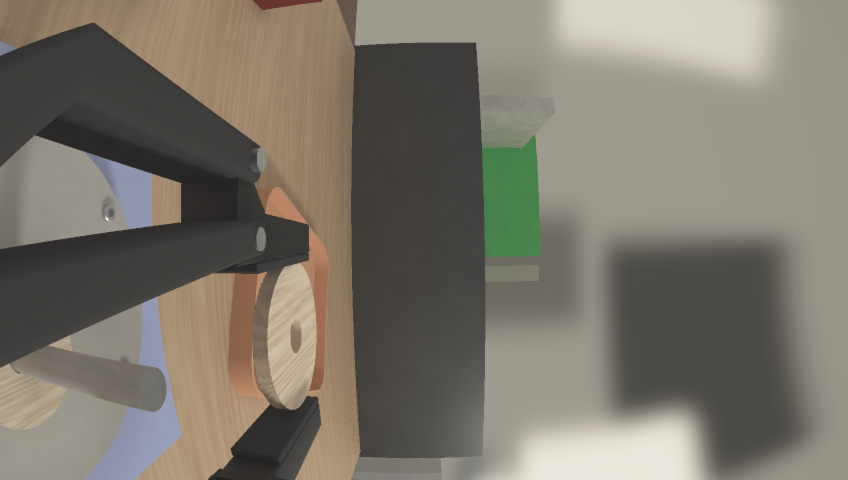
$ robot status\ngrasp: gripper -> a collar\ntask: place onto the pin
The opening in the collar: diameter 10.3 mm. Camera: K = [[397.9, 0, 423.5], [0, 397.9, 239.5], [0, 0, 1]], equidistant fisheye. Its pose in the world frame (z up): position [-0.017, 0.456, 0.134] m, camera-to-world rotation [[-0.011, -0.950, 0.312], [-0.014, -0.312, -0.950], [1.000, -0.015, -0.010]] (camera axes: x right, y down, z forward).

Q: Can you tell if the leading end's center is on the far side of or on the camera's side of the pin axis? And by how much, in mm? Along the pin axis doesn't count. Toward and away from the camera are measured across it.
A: 39 mm to the far side
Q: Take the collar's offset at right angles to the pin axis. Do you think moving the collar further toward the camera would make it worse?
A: No
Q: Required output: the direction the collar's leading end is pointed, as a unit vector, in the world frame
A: [0.00, 0.00, -1.00]
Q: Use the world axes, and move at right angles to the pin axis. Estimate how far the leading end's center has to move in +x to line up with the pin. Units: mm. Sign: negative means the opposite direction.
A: -17
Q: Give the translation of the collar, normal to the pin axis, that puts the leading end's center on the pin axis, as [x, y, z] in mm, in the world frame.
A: [-16.5, 39.2, 0.0]
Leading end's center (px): (282, 335)
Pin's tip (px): (153, 389)
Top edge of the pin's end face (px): (154, 367)
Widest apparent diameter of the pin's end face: 45 px
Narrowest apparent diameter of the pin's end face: 27 px
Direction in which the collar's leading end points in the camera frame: [-1.00, 0.01, 0.01]
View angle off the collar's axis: 69 degrees
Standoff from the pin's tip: 15 mm
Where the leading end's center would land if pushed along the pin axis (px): (236, 332)
